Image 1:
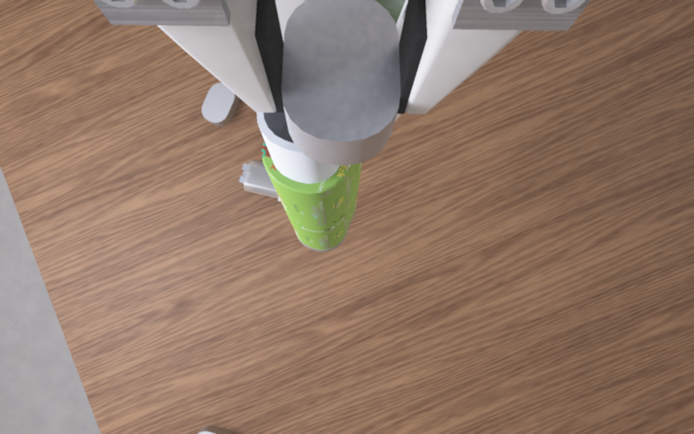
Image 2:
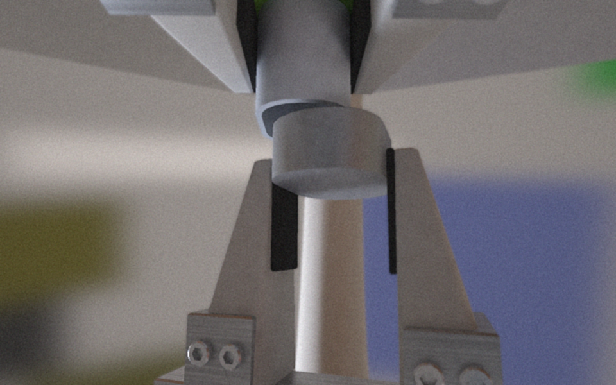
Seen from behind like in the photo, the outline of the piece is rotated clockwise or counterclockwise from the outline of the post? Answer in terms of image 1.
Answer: counterclockwise

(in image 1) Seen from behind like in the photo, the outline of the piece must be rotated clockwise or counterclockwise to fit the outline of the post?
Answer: clockwise

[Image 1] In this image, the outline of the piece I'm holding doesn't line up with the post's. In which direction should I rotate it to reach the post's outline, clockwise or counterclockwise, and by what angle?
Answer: Clockwise, 20°.

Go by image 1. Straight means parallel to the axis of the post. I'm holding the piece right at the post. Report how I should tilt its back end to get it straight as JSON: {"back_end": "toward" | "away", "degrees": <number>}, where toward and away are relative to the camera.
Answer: {"back_end": "toward", "degrees": 2}

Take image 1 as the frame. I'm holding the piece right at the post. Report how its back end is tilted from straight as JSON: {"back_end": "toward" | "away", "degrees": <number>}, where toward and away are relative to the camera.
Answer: {"back_end": "away", "degrees": 2}

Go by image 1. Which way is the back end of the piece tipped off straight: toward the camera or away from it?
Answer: The back end is tipped away from the camera.

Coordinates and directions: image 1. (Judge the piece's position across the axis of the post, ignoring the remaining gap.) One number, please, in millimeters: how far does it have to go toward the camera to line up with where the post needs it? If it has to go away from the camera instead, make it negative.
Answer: -3.4 mm

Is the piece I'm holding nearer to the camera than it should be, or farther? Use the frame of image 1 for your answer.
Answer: It's nearer than it should be.

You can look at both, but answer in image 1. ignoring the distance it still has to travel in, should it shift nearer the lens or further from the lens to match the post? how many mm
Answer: further from the lens, 3.4 mm

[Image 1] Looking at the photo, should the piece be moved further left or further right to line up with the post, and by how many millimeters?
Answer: Further left, 7.6 mm

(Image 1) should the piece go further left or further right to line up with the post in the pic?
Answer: further left

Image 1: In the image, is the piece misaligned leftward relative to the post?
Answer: No
